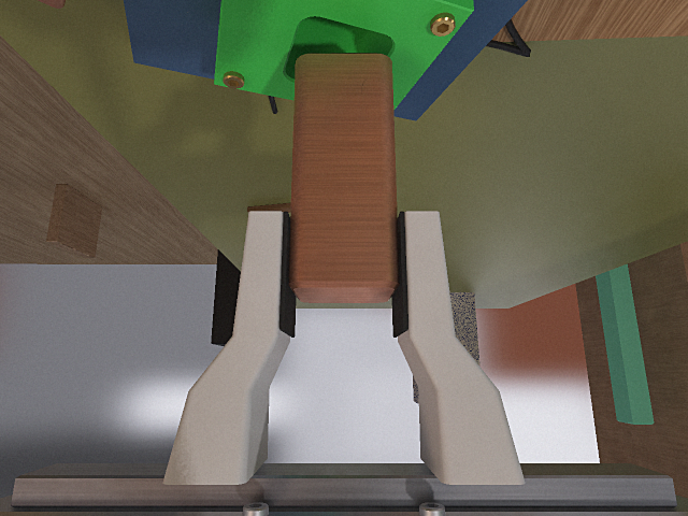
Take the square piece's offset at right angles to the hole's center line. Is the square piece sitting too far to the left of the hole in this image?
No

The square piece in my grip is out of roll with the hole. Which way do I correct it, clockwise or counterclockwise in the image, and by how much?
Clockwise, by 19.3°.

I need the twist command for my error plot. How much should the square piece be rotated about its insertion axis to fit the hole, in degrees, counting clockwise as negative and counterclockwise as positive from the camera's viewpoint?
-19.3°
